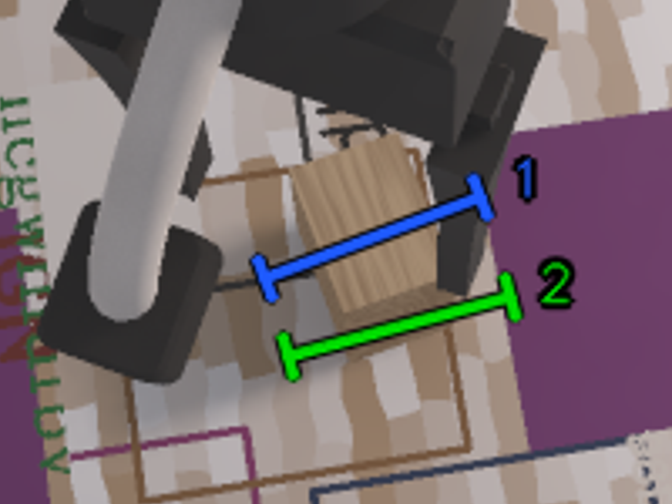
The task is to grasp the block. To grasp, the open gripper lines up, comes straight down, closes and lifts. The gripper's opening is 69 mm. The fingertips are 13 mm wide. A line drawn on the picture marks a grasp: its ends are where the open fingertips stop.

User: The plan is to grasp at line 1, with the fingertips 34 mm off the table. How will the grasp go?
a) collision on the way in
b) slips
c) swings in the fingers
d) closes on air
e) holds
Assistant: e
